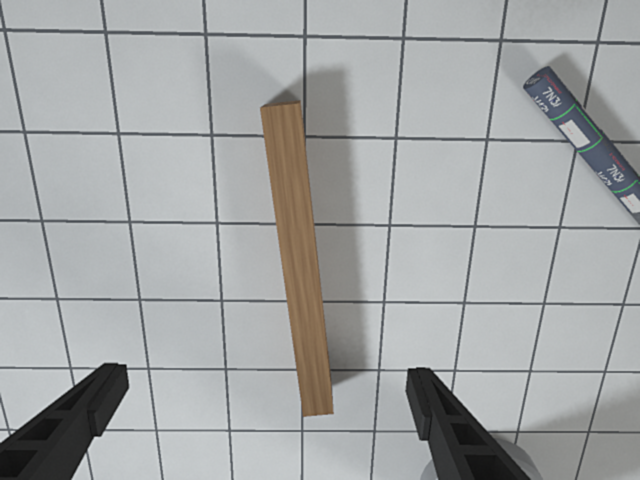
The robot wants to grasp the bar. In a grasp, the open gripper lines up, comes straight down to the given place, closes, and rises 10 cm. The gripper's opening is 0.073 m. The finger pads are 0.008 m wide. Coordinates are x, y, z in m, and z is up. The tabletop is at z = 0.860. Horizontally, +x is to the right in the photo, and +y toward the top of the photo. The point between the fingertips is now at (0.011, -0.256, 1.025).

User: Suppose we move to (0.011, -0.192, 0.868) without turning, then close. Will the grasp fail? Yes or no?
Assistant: Yes

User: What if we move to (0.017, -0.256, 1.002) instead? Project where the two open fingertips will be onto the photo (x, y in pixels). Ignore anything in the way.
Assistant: (178, 328) and (413, 332)

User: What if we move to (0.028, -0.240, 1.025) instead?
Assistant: (190, 319) and (479, 324)
